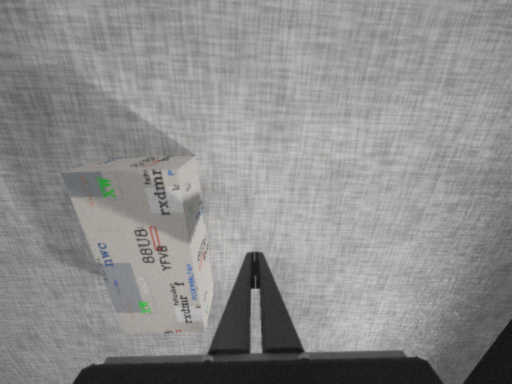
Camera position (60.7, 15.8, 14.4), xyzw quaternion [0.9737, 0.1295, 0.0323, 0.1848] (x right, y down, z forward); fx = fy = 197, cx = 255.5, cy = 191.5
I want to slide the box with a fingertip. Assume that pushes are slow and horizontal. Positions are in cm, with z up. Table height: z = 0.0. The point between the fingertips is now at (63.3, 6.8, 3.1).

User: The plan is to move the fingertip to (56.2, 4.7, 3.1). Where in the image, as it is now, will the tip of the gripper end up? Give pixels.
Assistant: (150, 258)

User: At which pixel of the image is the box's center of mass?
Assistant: (159, 248)

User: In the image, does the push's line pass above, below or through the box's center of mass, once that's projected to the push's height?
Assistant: Through it

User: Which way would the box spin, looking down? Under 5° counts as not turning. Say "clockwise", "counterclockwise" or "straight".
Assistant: straight

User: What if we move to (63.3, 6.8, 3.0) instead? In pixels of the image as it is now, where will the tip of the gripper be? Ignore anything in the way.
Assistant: (254, 254)

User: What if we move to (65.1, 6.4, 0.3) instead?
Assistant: (273, 242)

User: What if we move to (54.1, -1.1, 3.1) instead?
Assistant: (117, 309)
